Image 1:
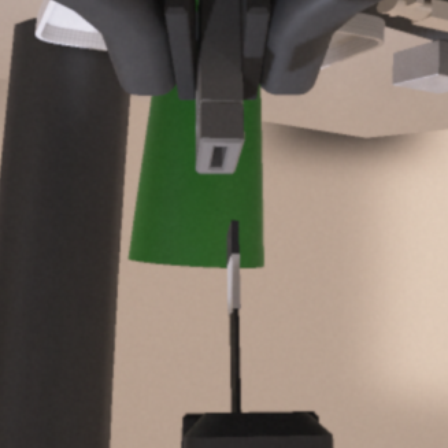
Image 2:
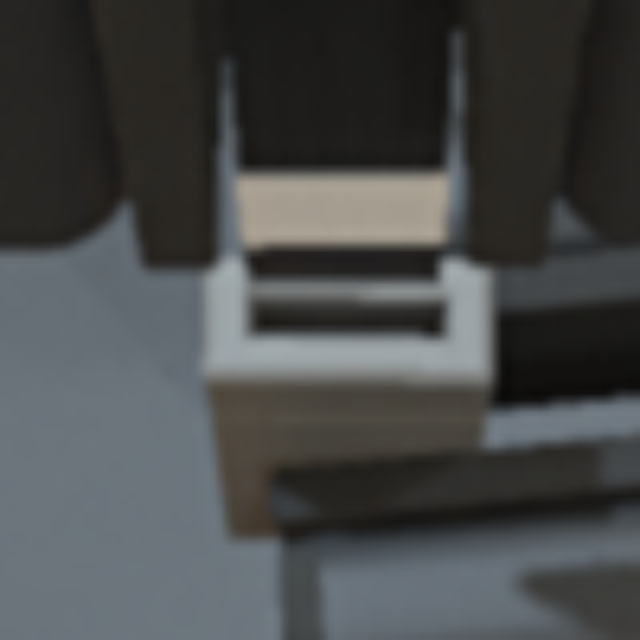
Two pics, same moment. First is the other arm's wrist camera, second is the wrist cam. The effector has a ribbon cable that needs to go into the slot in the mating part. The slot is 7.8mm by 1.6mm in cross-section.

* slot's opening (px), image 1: (218, 158)
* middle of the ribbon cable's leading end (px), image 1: (232, 228)
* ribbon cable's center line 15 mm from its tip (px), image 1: (234, 358)
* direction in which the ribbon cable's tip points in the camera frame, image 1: [-0.01, -0.92, 0.38]
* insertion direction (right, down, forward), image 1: [-0.01, -0.92, 0.38]
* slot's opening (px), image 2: (348, 315)
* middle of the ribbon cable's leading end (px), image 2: (343, 272)
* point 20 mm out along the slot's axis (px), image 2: (348, 108)
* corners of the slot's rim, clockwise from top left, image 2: (250, 295), (447, 297), (447, 335), (250, 333)
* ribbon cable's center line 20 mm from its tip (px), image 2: (341, 37)
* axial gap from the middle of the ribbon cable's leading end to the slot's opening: 8.9 mm
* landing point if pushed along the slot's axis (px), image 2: (344, 353)
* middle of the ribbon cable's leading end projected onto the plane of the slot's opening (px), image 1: (231, 159)
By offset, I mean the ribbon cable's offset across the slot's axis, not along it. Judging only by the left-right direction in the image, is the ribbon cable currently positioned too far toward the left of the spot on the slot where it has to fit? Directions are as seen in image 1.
No
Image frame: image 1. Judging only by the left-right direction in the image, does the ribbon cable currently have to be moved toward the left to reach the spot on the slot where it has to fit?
Yes
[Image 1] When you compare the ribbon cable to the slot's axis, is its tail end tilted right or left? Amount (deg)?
0 deg
